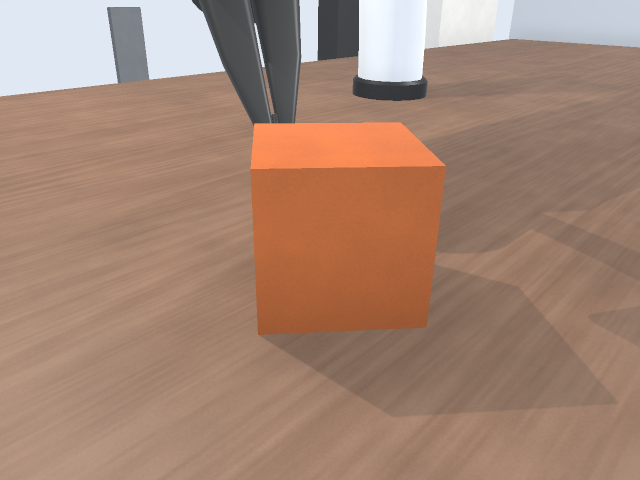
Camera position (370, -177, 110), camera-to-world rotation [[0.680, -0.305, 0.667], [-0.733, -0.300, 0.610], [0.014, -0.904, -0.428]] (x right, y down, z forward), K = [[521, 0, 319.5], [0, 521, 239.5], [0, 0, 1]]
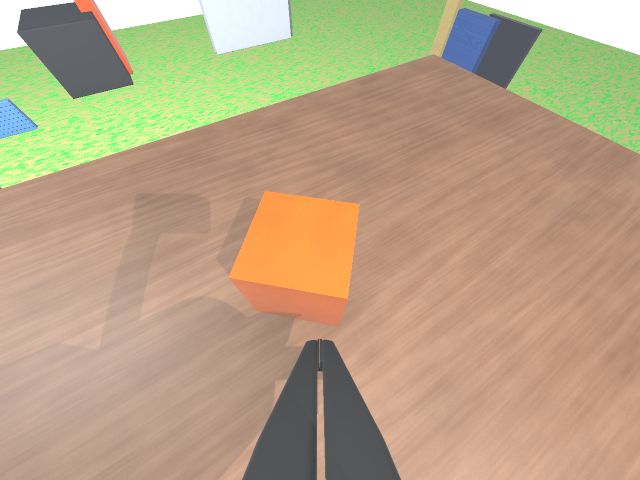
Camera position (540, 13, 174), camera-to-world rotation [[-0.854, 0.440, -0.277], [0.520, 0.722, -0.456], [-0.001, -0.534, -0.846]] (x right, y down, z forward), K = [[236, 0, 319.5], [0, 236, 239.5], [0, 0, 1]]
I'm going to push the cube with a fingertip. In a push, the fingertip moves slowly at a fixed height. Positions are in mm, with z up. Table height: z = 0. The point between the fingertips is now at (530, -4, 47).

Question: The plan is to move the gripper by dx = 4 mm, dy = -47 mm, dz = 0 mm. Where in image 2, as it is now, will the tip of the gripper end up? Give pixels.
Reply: (271, 273)

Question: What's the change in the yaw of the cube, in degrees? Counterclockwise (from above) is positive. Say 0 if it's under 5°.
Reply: -19

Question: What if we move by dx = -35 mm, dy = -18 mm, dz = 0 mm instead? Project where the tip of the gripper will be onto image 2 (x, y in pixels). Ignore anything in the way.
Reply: (355, 279)

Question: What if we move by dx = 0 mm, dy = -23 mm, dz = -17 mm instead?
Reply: (299, 312)
